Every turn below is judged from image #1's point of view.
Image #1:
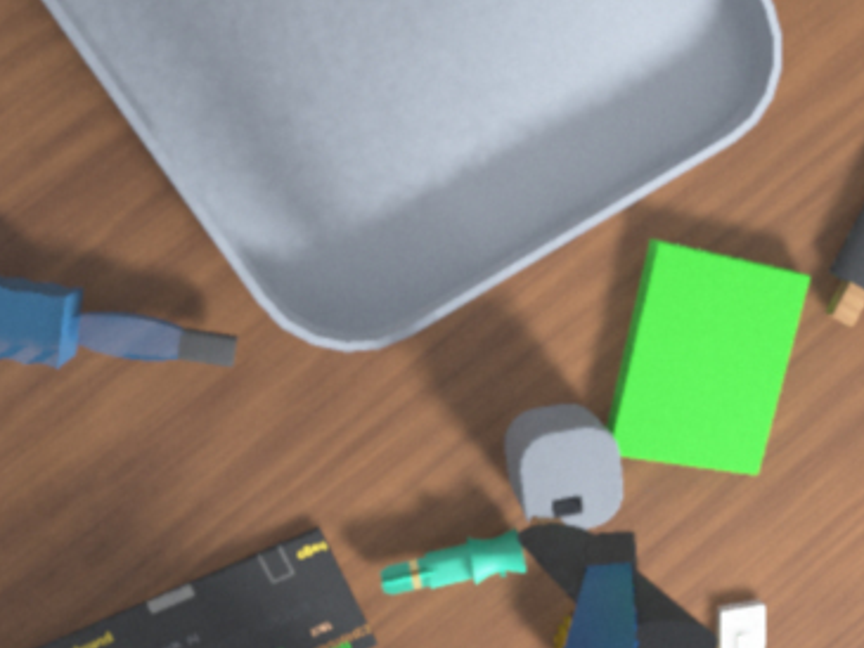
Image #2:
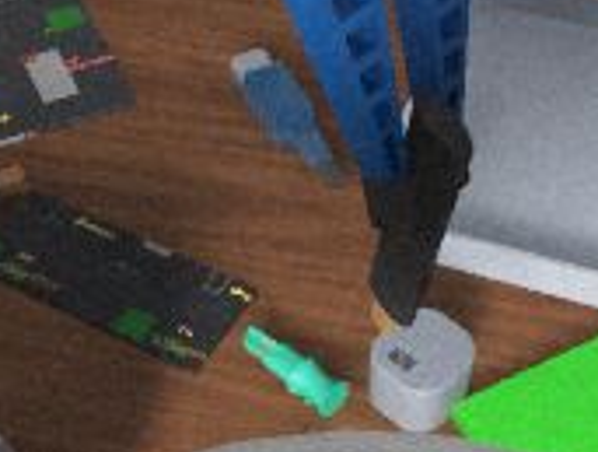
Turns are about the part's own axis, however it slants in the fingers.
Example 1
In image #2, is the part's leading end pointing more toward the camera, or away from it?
Away
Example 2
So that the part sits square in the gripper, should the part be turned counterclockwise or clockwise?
Counterclockwise
